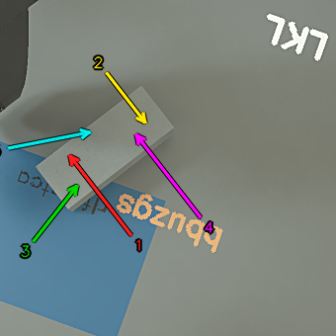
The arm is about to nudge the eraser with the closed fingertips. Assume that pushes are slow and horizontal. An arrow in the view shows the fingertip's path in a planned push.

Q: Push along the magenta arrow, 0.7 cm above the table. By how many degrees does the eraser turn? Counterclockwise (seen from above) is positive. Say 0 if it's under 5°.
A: 13
